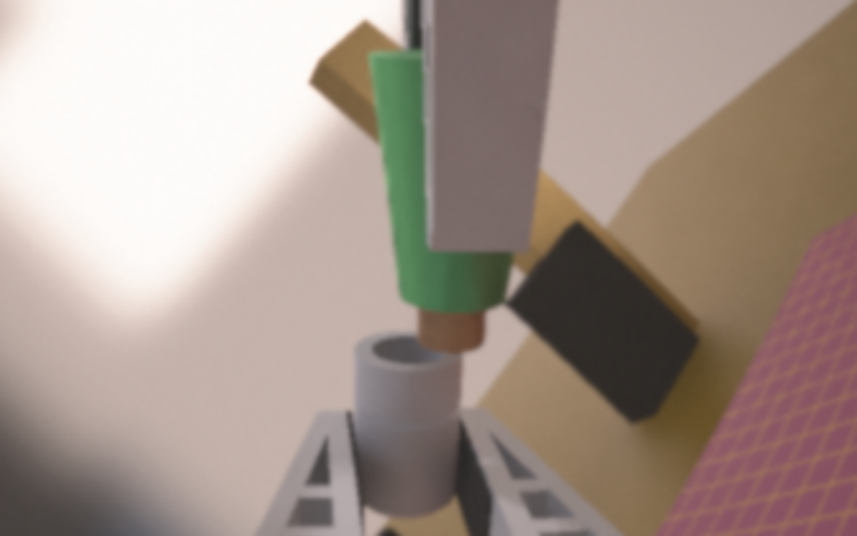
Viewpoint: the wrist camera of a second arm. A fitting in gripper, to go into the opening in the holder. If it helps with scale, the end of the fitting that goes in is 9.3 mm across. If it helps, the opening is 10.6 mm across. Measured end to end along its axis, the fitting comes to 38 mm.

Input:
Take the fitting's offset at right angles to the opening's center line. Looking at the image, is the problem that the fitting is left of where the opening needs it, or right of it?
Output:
It's right of it.

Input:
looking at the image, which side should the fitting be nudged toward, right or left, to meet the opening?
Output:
left

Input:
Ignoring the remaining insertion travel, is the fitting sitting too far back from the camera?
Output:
No.
